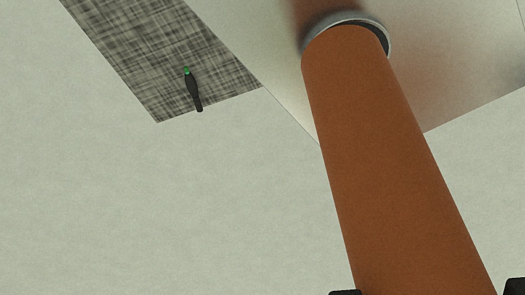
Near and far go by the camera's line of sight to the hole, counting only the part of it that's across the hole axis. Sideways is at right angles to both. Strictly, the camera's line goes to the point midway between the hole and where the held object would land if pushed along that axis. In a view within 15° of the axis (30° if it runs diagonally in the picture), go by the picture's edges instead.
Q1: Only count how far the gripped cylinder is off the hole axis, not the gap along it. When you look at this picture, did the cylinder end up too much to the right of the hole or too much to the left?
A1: left
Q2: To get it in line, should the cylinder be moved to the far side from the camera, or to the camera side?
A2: To the far side from the camera, 2.7 mm.
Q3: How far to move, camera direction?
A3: 2.7 mm away from the camera.
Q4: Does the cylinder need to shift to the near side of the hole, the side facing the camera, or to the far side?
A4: far
